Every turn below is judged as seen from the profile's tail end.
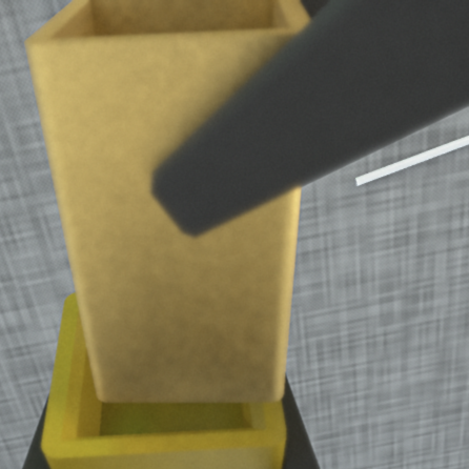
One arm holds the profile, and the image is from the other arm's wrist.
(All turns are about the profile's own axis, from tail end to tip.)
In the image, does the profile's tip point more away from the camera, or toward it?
away
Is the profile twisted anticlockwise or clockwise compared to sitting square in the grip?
clockwise
